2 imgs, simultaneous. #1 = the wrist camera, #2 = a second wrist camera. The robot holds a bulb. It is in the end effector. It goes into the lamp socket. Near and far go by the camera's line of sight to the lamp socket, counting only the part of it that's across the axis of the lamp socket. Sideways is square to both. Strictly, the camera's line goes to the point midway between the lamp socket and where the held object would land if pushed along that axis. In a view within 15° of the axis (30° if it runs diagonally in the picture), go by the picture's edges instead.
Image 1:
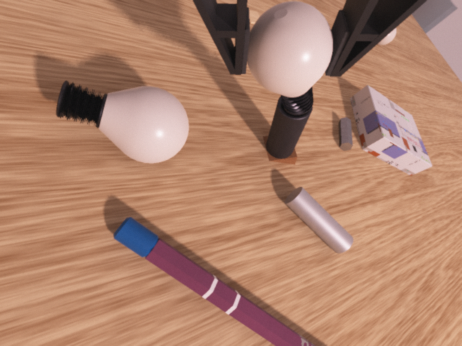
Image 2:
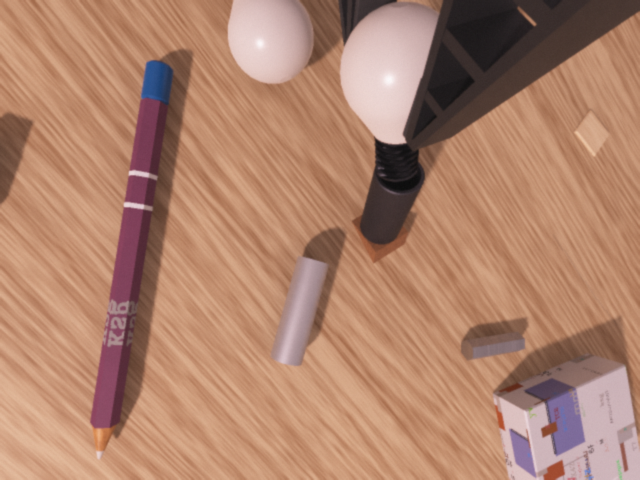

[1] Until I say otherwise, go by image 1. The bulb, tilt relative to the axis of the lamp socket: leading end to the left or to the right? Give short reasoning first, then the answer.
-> Leading end at [298, 103]
30 mm back along its center line: [288, 54]
If it were straight, that would be at [319, 50]
The difference has a component of 26.7 px to the left
At about 2.71 px/mm, that's 26.7 / 2.71 = 9.9 mm
Its tail end leans asin(9.9 / 30) = 19° that way, so its leading end points to the right
Final answer: Right
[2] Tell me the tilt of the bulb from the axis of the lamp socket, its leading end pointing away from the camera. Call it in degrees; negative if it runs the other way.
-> +9
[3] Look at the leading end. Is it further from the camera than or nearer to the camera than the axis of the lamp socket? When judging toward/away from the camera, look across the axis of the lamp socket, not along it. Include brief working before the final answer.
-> Image 1: leading end at [298, 103], lamp socket at [295, 104]
Image 2: leading end at [396, 169], lamp socket at [399, 172]
Let g be the gap along the axis, d the offset away from image 1's camera, and s the offset to the right in image 1
s ≈ 1.4 mm
In image 1 it looks 0.8 mm out along the axis: 0.66 g + 0.75 d - 0.01 s = 0.8
In image 2 it looks -1.4 mm across the axis (right is positive): 0.92 d + 0.39 s = -1.4
Solving: g = 3.6 mm, d = -2.1 mm
Final answer: Nearer
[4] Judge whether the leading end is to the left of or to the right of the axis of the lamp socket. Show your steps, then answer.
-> Leading end at [298, 103], lamp socket at [295, 104]
Gap along the axis ≈ 3.6 mm
Pushed straight in, it lands at [296, 108]
Its miss has a component of 2.8 px to the right
Scale that way ≈ 2.09 px/mm
Offset = 2.8 / 2.09 = 1.3 mm
Final answer: Right
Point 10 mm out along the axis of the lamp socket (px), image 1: [300, 90]
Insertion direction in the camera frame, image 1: [-0.03, 0.42, 0.91]
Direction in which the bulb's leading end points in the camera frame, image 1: [0.33, 0.39, 0.86]
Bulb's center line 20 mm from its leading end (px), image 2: [397, 112]
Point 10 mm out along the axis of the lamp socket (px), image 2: [406, 153]
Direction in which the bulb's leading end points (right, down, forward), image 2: [0.13, 0.69, 0.71]
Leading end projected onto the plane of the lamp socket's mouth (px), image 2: [394, 175]
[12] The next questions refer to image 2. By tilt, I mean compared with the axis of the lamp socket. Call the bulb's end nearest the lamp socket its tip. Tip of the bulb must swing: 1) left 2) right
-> 1
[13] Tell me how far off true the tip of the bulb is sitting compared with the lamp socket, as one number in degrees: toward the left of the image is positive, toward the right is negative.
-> -15°
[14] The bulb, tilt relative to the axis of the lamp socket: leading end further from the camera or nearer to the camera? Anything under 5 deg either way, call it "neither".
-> Nearer
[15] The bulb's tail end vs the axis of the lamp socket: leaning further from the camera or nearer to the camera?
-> Further
